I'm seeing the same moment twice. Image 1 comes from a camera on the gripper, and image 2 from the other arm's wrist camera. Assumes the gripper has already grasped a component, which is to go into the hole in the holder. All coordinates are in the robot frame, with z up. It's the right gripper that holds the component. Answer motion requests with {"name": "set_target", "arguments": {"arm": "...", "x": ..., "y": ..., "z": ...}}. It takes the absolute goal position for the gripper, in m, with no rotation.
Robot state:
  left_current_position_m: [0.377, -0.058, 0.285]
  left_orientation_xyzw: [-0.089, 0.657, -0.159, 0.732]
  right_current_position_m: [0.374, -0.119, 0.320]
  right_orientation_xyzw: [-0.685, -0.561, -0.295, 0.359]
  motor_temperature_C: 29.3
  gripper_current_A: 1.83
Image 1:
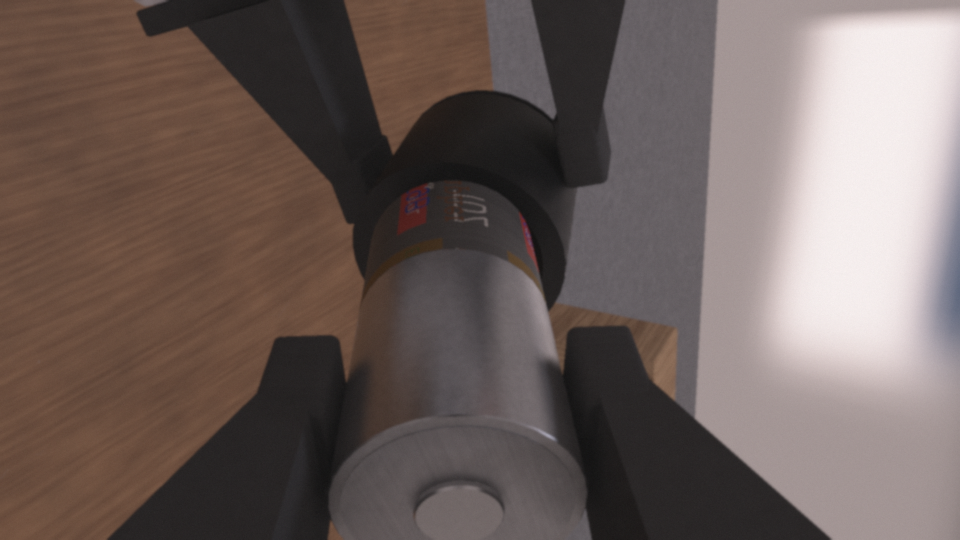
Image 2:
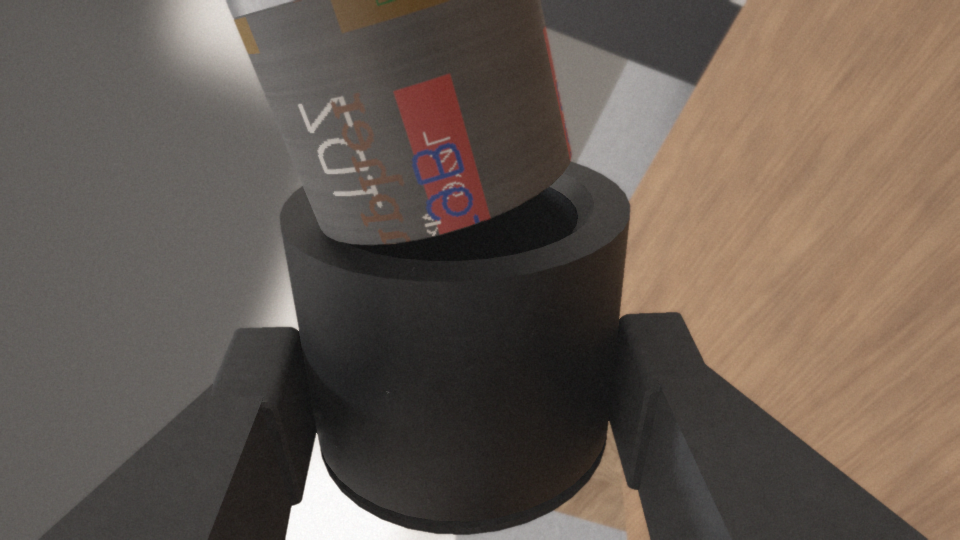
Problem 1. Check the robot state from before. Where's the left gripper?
[0.377, -0.058, 0.285]
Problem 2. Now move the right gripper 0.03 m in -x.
{"name": "set_target", "arguments": {"arm": "right", "x": 0.344, "y": -0.119, "z": 0.320}}
